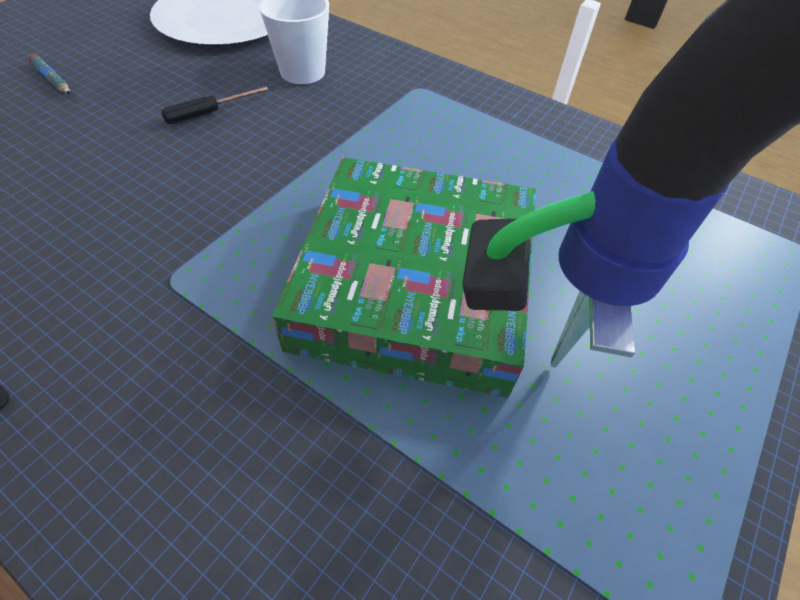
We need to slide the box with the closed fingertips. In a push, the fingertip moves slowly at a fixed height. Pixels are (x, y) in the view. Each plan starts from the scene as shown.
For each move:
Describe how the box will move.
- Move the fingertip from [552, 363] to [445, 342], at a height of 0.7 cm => It slides, and turns clockwise by about 15° (seen from above).
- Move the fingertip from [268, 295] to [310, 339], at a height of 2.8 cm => It slides, and turns counterclockwise by about 10° (seen from above).
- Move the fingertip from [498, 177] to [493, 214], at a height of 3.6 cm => It slides, and turns clockwise by about 5° (seen from above).
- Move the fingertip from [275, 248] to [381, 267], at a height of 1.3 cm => It slides along with almost no turn.
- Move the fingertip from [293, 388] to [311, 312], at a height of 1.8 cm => It slides, and turns clockwise by about 10° (seen from above).
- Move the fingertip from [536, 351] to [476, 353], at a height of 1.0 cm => It slides, and turns clockwise by about 10° (seen from above).
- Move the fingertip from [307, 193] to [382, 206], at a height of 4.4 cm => It slides, and turns clockwise by about 10° (seen from above).
